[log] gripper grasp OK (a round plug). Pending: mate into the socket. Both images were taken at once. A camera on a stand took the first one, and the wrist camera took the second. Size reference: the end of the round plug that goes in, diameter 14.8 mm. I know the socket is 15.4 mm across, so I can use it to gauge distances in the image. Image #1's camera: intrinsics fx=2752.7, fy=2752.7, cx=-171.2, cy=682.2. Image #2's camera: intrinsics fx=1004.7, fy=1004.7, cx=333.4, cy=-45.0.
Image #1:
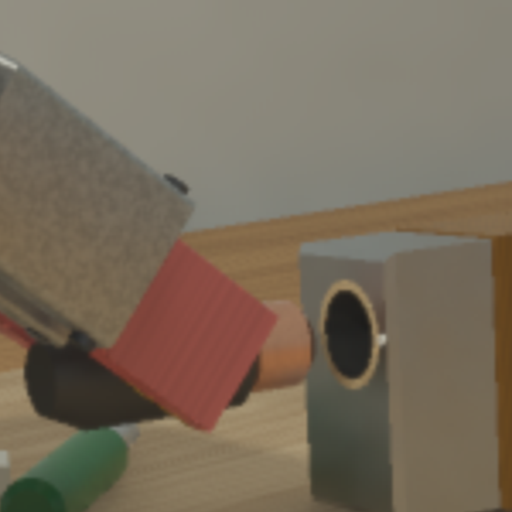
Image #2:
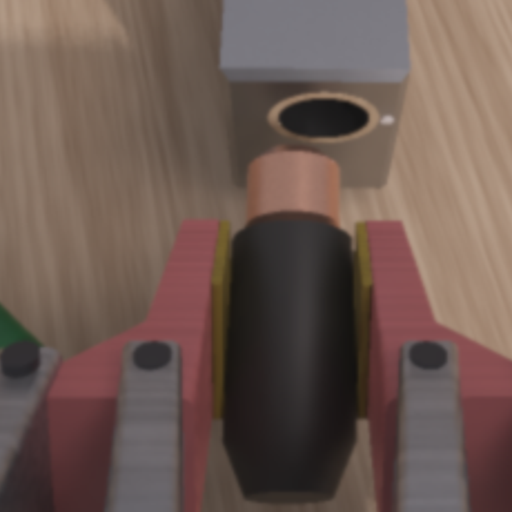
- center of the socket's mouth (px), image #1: (348, 334)
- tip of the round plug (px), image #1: (299, 341)
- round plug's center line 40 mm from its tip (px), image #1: (90, 373)
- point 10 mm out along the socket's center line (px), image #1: (297, 342)
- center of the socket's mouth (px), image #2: (323, 118)
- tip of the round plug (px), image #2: (293, 157)
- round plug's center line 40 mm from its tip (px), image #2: (290, 423)
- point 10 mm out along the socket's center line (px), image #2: (324, 175)
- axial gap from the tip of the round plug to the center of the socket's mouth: 6.7 mm
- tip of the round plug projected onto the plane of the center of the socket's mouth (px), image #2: (294, 120)
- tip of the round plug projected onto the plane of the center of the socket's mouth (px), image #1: (333, 336)
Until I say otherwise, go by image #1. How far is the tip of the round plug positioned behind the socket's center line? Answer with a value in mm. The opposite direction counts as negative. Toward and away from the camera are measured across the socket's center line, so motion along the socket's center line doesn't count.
5.0
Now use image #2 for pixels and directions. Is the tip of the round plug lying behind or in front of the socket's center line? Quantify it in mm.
behind, 0.7 mm
